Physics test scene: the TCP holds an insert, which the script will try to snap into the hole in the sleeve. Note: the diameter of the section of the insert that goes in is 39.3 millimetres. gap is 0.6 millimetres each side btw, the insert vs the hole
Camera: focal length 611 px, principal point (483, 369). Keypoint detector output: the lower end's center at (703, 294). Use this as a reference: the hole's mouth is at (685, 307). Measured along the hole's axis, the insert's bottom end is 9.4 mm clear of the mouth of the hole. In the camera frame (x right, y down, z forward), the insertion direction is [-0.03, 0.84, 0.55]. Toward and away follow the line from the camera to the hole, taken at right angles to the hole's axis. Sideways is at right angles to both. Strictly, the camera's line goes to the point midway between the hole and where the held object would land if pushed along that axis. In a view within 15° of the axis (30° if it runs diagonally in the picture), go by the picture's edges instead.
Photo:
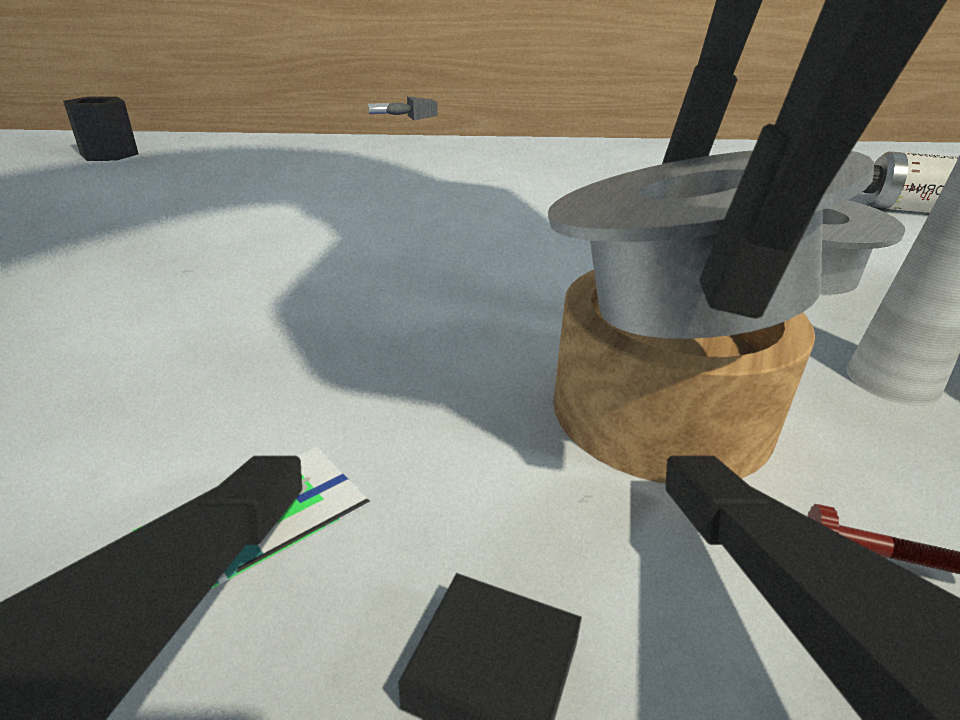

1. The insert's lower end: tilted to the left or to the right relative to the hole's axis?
right
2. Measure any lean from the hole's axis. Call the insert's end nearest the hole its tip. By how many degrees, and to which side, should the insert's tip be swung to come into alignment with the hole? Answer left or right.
15.7 degrees, left
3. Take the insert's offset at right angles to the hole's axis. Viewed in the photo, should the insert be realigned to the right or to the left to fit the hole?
Left
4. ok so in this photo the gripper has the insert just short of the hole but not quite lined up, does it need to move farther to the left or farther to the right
farther to the left
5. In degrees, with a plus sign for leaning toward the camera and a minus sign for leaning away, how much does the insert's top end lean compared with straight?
-2.1°
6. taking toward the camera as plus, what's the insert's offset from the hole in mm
+12.8 mm
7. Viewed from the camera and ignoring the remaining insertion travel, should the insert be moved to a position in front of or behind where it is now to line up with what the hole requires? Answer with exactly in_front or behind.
behind
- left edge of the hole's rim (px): (593, 290)
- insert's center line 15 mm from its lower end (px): (698, 217)
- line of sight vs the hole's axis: 64.8 degrees
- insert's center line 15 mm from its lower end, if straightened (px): (722, 218)
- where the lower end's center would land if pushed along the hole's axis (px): (692, 337)
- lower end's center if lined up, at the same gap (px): (694, 267)
